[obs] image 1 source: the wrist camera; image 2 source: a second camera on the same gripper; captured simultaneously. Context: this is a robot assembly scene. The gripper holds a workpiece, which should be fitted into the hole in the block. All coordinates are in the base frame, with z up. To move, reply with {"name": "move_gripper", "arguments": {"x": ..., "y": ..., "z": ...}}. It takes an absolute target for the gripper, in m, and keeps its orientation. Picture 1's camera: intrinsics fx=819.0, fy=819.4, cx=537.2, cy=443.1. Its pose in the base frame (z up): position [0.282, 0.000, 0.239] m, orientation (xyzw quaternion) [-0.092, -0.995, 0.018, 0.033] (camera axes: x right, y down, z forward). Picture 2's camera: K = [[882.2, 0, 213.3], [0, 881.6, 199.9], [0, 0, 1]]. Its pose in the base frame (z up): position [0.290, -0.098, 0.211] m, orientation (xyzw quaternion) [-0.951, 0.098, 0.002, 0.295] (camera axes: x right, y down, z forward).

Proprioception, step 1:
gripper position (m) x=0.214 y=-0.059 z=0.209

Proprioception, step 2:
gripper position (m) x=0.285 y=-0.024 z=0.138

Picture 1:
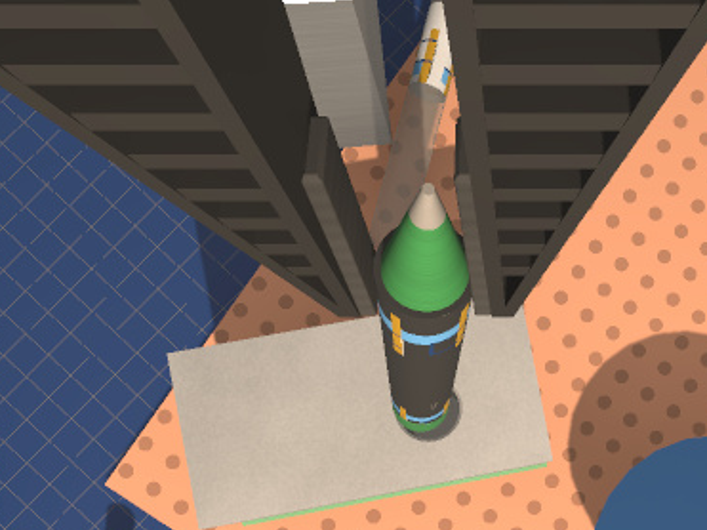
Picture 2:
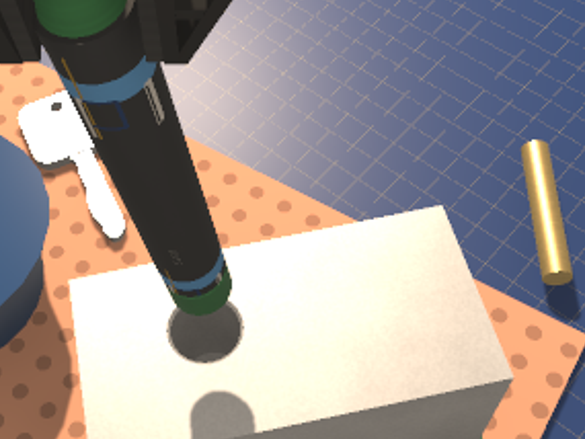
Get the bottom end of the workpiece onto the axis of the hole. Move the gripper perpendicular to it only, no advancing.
{"name": "move_gripper", "arguments": {"x": 0.284, "y": -0.025, "z": 0.138}}

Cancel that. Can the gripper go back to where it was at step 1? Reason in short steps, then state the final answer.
Now at x=0.285 y=-0.024 z=0.138
Move by x=-0.071 y=-0.035 z=0.071
x: 0.285 - 0.071 = 0.214
y: -0.024 - 0.035 = -0.059
z: 0.138 + 0.071 = 0.209
Answer: {"name": "move_gripper", "arguments": {"x": 0.214, "y": -0.059, "z": 0.209}}
